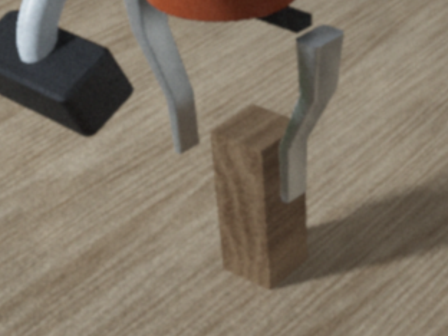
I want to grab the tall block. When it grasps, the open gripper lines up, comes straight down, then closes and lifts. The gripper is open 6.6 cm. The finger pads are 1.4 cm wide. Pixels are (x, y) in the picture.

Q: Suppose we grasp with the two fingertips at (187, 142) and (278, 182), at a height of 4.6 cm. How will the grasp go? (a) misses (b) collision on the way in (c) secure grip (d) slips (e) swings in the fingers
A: b
